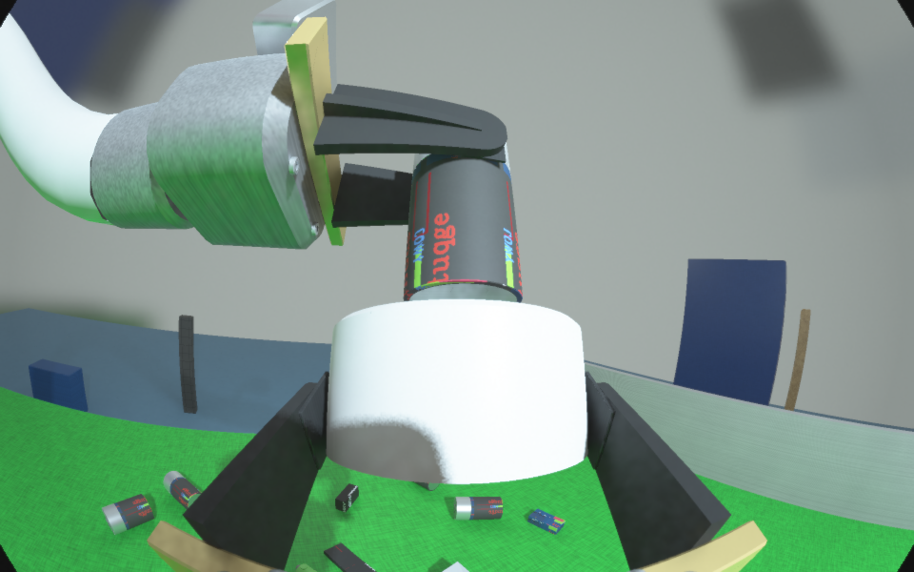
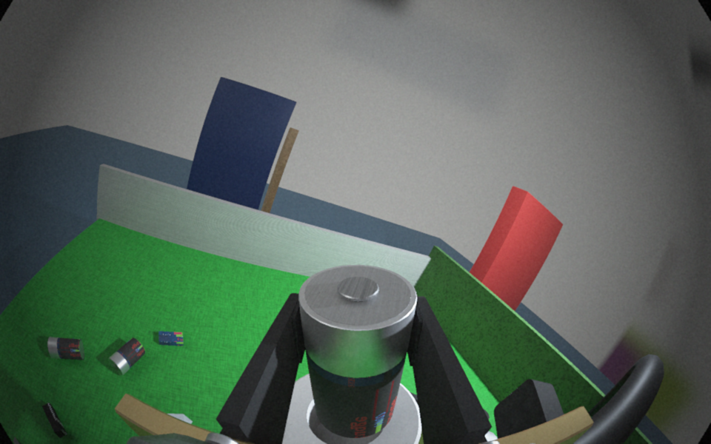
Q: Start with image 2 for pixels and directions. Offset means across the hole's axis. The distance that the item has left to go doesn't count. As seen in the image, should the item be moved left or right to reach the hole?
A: Left
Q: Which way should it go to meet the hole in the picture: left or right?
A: Left
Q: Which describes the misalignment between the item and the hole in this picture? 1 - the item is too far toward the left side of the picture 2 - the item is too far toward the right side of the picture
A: 2
